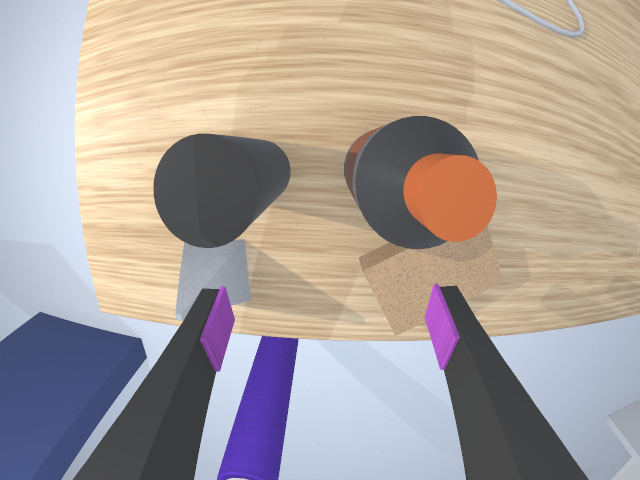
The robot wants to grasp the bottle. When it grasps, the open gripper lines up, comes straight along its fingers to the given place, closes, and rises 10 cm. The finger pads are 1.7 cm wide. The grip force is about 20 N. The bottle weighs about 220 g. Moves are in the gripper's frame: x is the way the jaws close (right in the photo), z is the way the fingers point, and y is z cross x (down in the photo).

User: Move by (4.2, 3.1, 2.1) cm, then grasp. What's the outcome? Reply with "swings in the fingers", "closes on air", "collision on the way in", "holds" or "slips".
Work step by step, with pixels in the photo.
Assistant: Open fingertips: (341, 319) and (480, 311)
Their height above the table: 9.8 cm
Way in: clear.
Between the pads: nothing. They close 4.3 cm to the side of it.
Answer: closes on air

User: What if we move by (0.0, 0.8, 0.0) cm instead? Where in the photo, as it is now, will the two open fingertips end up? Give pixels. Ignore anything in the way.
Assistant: (235, 317) and (424, 315)
